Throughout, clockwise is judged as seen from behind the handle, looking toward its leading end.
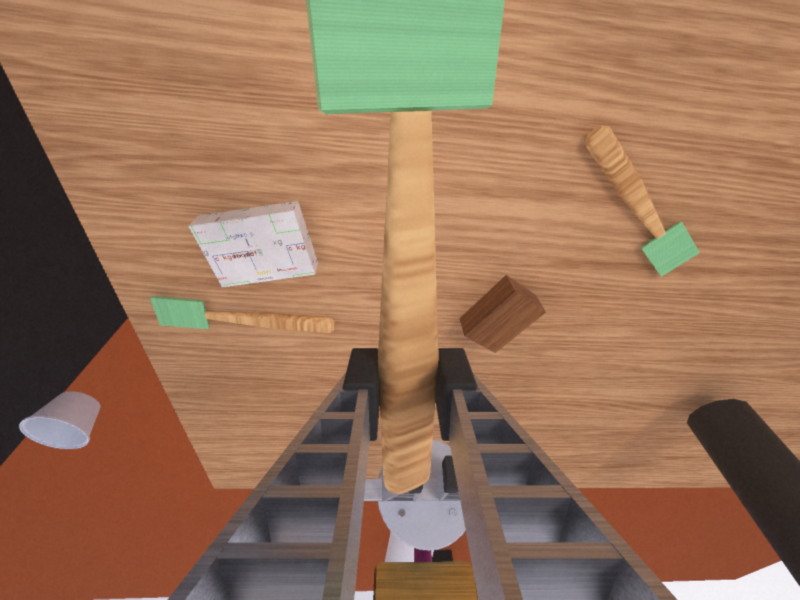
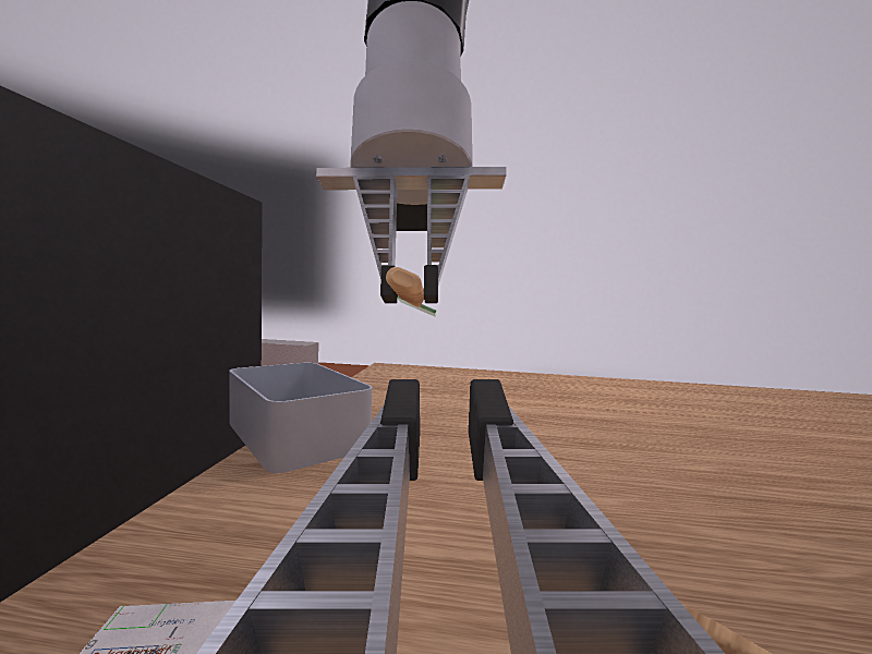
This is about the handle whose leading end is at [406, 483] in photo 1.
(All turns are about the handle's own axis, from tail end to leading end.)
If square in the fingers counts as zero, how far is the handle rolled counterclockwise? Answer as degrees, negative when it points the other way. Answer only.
+23

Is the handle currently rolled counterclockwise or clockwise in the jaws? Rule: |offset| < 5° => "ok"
Counterclockwise
